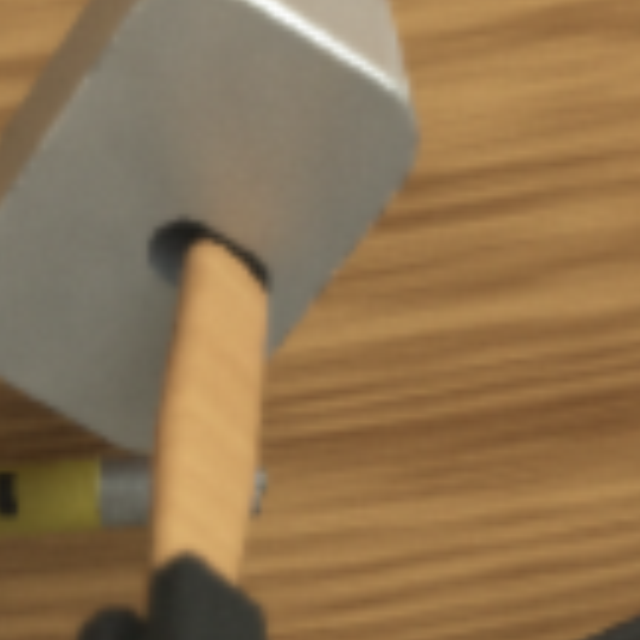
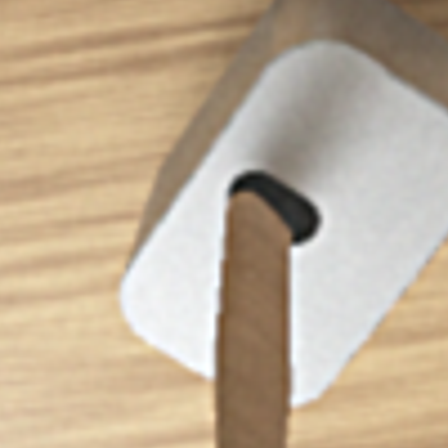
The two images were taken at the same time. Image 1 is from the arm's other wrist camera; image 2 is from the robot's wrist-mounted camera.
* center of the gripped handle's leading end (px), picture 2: [258, 210]
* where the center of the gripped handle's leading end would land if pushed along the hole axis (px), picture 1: [227, 266]
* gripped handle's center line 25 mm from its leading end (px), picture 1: [215, 368]
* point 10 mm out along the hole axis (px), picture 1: [206, 308]

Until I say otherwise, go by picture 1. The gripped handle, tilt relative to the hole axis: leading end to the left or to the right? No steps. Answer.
right

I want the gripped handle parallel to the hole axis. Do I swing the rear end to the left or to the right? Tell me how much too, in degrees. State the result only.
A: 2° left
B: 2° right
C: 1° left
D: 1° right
B
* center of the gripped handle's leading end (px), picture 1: [227, 267]
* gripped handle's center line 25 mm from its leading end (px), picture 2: [255, 295]
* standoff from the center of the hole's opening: 0.4 mm
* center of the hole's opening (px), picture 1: [208, 267]
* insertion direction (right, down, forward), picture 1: [0.04, -0.30, 0.95]
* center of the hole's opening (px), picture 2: [274, 208]
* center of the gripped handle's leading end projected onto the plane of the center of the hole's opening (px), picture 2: [258, 209]
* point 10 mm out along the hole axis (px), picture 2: [270, 237]

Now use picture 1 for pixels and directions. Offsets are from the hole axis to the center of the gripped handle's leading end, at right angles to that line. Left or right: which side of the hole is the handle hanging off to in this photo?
right

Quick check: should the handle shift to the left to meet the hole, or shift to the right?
It should shift to the left.
